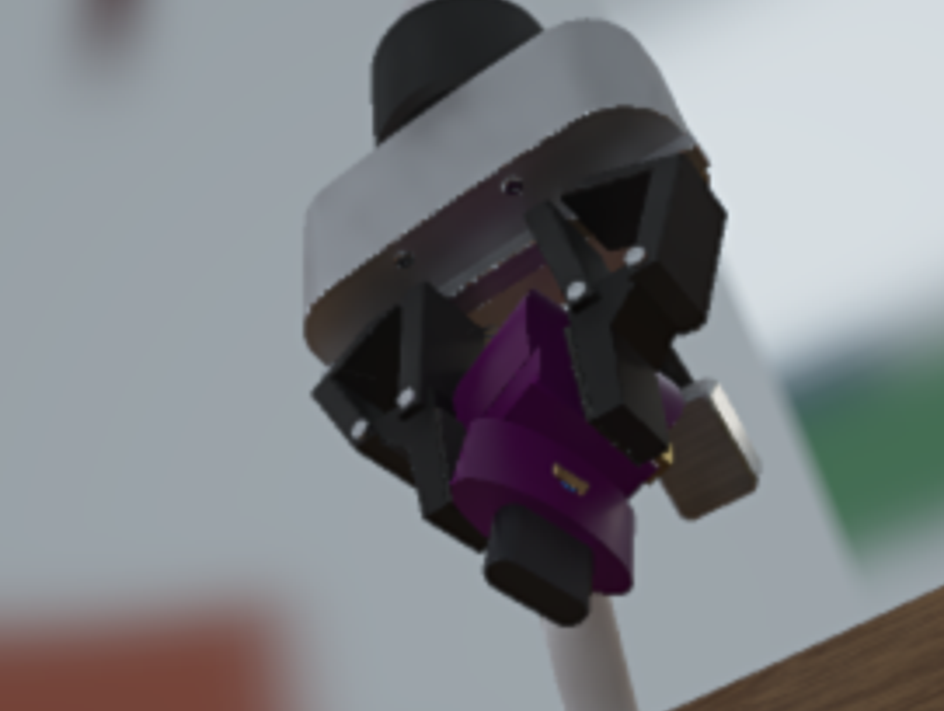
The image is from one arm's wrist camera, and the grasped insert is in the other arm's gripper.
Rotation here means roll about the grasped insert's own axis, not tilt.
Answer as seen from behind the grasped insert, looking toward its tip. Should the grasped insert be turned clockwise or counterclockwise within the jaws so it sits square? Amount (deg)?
20° counterclockwise
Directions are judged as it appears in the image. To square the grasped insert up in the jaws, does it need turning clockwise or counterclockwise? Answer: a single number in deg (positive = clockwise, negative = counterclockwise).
20
